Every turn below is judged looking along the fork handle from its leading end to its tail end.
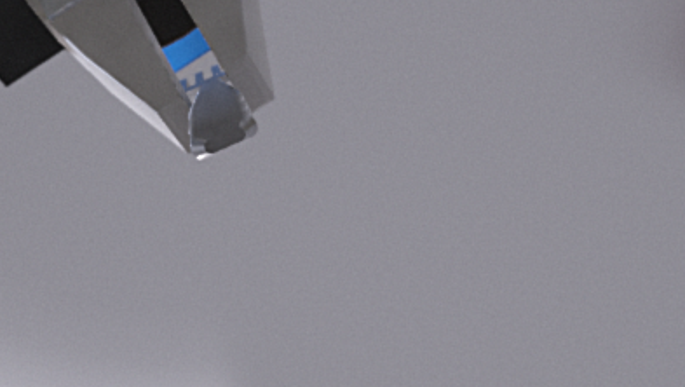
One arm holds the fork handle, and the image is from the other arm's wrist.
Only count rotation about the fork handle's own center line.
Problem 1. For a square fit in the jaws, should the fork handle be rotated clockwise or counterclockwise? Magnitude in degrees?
Counterclockwise, 9°
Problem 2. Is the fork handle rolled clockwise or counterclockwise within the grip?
Clockwise
